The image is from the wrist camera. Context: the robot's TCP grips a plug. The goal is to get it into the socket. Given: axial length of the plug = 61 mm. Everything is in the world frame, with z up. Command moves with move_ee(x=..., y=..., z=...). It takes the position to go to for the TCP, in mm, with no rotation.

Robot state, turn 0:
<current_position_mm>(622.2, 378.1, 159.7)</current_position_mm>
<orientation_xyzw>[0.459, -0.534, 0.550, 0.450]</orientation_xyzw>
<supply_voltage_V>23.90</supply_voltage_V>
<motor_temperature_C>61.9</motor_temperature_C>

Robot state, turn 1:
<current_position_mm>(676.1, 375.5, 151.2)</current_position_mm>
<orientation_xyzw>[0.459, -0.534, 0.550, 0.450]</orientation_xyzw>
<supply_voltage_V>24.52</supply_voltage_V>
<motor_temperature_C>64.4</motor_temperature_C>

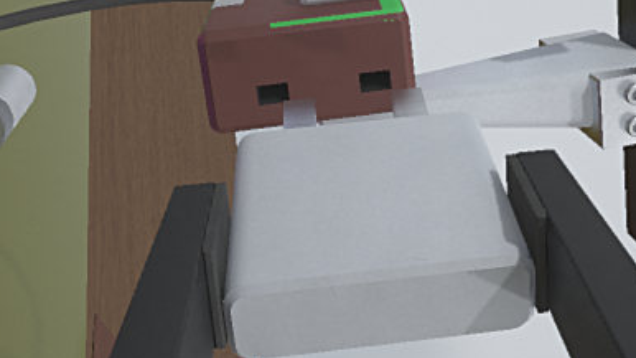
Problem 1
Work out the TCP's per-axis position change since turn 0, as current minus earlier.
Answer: (53.9, -2.6, -8.5)
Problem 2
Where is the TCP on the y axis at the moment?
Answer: 375.5 mm
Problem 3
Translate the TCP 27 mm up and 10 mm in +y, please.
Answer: move_ee(x=676.1, y=385.5, z=178.2)
